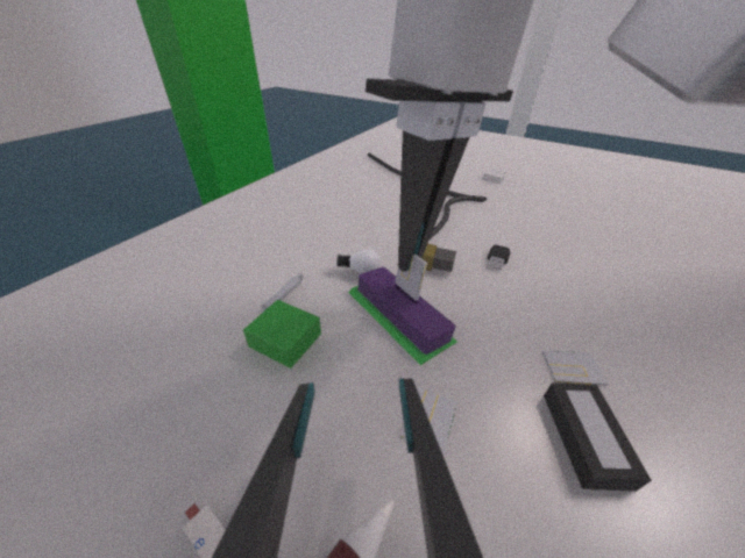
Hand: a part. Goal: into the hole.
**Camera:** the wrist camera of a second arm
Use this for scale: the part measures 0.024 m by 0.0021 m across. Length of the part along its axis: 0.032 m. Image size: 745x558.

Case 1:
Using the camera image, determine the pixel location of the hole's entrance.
[405, 293]
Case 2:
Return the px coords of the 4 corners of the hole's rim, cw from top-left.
[393, 285], [396, 284], [418, 302], [415, 304]
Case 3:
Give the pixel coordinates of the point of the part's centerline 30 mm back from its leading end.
[413, 257]
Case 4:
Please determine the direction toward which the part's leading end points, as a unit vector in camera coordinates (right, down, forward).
[-0.11, 0.80, 0.59]
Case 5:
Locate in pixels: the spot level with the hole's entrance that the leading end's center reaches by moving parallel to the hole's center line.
[405, 293]
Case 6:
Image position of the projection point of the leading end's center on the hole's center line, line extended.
[406, 290]
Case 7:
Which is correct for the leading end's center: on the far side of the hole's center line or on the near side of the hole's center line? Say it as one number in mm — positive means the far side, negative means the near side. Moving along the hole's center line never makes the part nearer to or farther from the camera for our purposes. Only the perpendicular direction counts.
-0.1
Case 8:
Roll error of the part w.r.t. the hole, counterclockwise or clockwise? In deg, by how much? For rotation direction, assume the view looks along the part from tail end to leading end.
0°
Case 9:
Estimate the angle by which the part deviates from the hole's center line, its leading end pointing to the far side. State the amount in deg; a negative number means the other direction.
0
